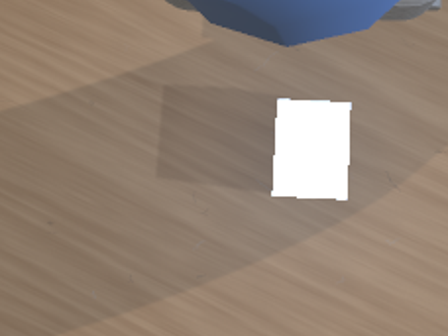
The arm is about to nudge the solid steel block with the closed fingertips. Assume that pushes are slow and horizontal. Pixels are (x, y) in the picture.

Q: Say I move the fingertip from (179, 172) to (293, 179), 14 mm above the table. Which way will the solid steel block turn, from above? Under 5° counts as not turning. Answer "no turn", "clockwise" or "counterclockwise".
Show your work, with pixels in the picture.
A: In the picture, it goes mostly right.
The center of mass is at (311, 149).
The push's line passes below the center of mass.
Pushing right, below the center of mass, turns it counterclockwise.
Answer: counterclockwise
